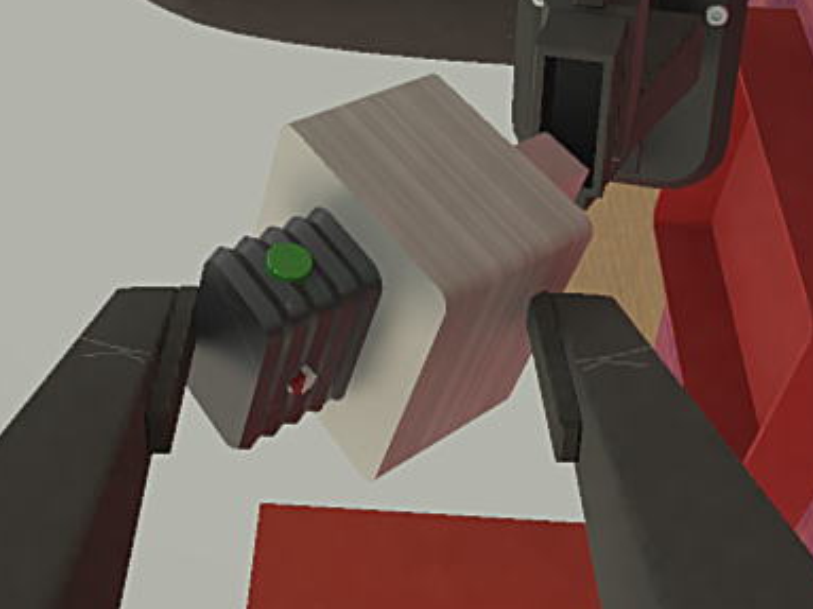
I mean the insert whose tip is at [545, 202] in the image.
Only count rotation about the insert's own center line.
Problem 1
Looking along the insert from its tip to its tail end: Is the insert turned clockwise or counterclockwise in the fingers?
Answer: counterclockwise

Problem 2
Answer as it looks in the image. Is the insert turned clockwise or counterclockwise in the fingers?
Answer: clockwise

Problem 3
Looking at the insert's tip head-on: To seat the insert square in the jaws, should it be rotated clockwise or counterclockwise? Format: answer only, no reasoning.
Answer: clockwise

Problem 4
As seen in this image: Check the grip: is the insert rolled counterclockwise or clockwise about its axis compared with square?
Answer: clockwise

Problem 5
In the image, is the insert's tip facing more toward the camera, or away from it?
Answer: away
